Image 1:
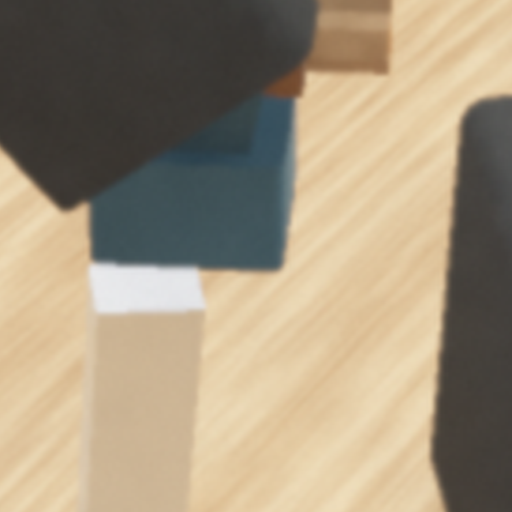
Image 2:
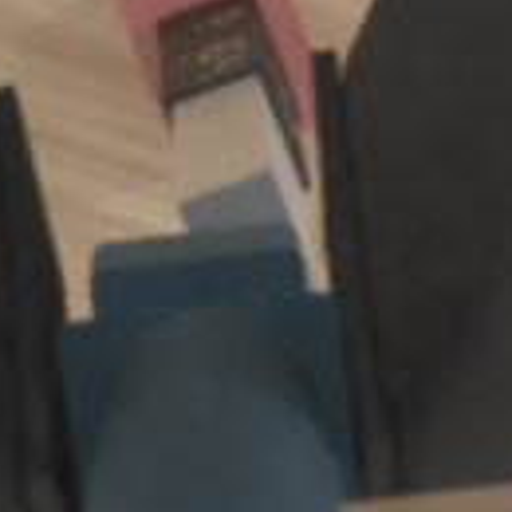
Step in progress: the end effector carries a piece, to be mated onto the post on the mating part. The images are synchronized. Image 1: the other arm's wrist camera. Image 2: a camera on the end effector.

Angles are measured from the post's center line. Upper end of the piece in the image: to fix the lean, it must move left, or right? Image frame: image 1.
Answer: right
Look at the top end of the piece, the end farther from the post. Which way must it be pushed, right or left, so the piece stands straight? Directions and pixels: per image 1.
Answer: Right
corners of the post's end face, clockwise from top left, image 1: (88, 265), (194, 262), (205, 309), (97, 312)
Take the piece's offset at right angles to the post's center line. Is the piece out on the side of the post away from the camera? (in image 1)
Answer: No
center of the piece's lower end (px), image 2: (208, 349)
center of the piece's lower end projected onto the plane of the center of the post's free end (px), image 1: (187, 315)
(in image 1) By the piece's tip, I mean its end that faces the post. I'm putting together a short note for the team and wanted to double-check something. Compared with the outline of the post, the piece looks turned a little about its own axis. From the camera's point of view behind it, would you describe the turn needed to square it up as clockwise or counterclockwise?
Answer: Counterclockwise
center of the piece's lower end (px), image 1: (194, 226)
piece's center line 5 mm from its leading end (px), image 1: (193, 161)
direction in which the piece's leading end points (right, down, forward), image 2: [-0.08, -0.29, 0.95]
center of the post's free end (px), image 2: (248, 249)
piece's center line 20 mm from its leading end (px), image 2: (213, 441)
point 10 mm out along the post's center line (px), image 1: (154, 163)
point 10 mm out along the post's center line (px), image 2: (254, 300)
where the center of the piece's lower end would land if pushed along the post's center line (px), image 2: (206, 311)
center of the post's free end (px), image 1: (146, 287)
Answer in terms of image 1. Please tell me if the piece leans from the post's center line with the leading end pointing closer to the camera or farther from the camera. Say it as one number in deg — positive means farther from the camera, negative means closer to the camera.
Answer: -1
